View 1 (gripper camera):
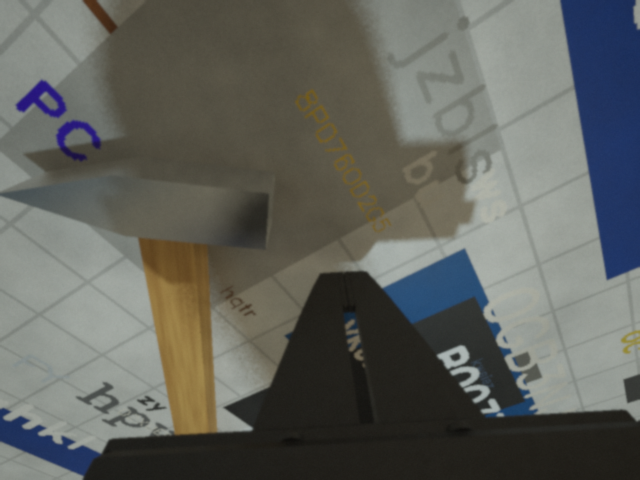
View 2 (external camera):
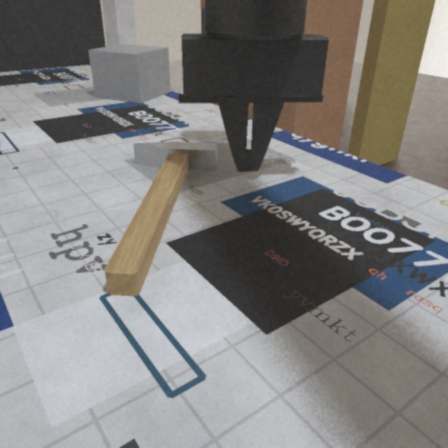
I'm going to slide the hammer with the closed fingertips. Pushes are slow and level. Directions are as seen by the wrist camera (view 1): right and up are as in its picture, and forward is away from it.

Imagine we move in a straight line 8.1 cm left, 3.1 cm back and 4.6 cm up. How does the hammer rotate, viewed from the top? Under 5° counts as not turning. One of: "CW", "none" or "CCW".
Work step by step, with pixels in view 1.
The push goes from [343, 274] to [83, 134].
In view 1, it goes mostly left.
The center of mass is at [178, 233].
The push's line passes above the center of mass.
Pushing left, above the center of mass, turns it counterclockwise.
Answer: CCW

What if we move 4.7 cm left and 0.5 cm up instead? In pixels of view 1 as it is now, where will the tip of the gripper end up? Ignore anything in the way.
[225, 263]

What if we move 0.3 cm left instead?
[334, 274]
